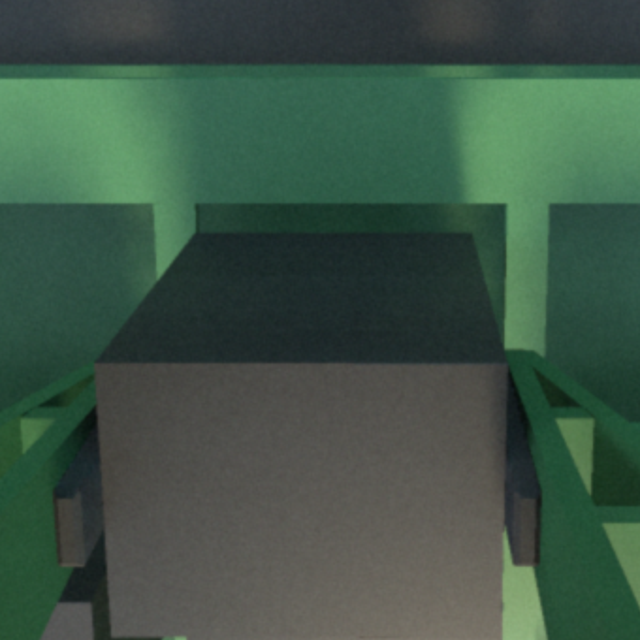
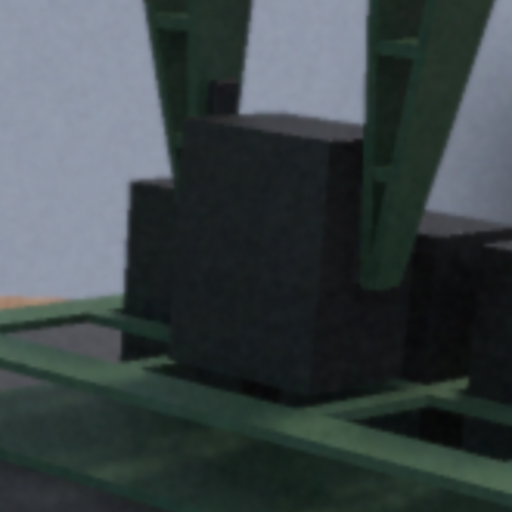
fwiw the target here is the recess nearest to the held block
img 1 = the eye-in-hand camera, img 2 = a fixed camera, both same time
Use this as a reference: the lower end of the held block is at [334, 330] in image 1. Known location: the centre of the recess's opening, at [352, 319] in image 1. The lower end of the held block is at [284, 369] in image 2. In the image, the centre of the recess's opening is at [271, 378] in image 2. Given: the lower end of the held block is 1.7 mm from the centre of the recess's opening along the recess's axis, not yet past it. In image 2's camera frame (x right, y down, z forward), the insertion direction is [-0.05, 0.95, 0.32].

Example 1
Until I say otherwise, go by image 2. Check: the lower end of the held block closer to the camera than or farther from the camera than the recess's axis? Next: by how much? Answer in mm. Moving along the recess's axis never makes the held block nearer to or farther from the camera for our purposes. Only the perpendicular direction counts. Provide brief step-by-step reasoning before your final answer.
Image 2: leading end at [284, 369], recess at [271, 378]
Image 1: leading end at [334, 330], recess at [352, 319]
Let g be the gap along the axis, d the offset away from image 2's camera, and s the offset to the right in image 2
s ≈ 1.7 mm
In image 2 it looks 1.5 mm out along the axis: 0.98 g + 0.21 d = 1.5
In image 1 it looks -1.6 mm across the axis (right is positive): 0.74 d - 0.67 s = -1.6
Solving: g = 1.7 mm, d = -0.6 mm
Final answer: 0.6 mm closer

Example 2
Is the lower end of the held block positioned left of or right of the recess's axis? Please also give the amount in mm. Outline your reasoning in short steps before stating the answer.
Leading end at [284, 369], recess at [271, 378]
Gap along the axis ≈ 1.7 mm
Pushed straight in, it lands at [283, 380]
Its miss has a component of 11.7 px right
Scale that way ≈ 6.93 px/mm
Offset = 11.7 / 6.93 = 1.7 mm
Final answer: 1.7 mm right
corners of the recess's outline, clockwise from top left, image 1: [194, 203], [507, 203], [502, 429], [204, 429]
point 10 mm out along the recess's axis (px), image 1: [347, 354]
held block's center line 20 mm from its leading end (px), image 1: [319, 413]
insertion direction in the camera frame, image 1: [0.00, -0.21, 0.98]
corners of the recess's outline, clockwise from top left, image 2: [137, 368], [248, 351], [407, 389], [297, 409]
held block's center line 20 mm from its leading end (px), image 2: [294, 231]
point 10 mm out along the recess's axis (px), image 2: [276, 310]
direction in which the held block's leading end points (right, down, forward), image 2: [-0.05, 0.94, 0.32]
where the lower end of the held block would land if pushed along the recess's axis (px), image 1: [335, 324]
